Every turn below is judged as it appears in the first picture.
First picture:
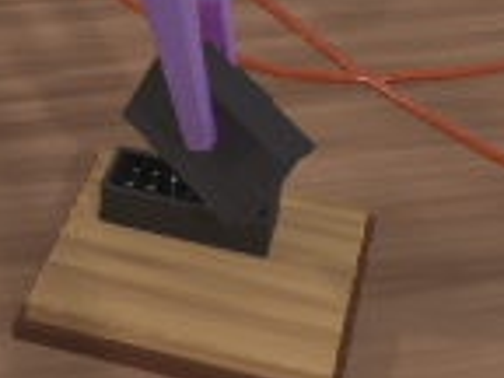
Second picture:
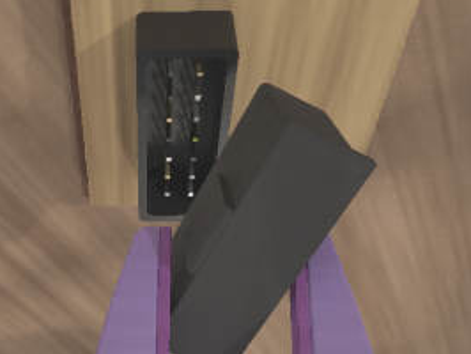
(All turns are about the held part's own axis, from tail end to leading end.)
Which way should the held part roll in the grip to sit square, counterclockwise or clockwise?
Counterclockwise

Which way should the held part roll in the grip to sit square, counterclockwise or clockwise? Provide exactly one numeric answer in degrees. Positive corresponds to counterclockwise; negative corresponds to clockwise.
27
